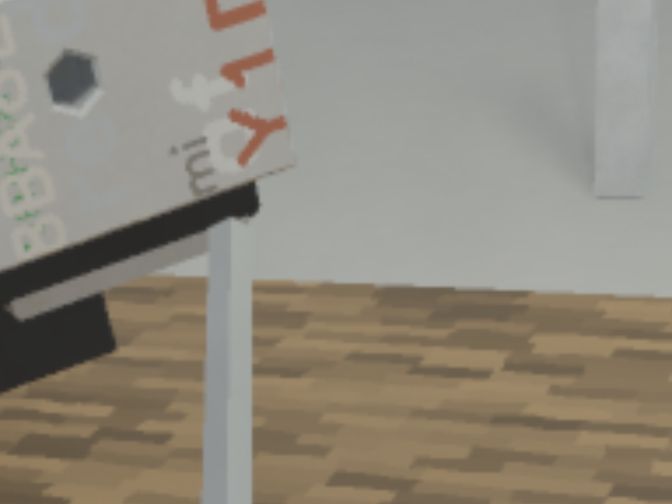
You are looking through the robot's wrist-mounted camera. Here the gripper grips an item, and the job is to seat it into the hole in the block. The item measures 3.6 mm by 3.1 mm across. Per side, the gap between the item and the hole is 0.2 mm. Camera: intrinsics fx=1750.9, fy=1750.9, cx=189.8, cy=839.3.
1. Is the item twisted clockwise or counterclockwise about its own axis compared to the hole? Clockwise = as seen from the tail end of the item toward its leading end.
clockwise
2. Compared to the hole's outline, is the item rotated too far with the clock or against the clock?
with
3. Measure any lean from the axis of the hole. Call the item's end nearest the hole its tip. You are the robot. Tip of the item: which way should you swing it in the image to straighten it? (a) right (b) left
b
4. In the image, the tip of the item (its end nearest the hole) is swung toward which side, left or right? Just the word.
right
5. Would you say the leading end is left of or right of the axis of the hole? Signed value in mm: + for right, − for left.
6.4
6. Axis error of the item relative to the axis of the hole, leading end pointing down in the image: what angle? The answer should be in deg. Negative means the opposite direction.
-23.1
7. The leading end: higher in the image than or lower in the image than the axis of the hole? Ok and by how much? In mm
7.7 mm lower
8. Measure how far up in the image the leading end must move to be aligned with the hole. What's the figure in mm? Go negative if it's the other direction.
7.7
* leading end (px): [231, 236]
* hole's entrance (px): [73, 83]
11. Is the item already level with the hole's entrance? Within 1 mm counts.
no
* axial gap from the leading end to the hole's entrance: 16.1 mm
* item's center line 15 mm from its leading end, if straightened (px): [316, 296]
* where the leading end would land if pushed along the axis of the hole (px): [155, 183]
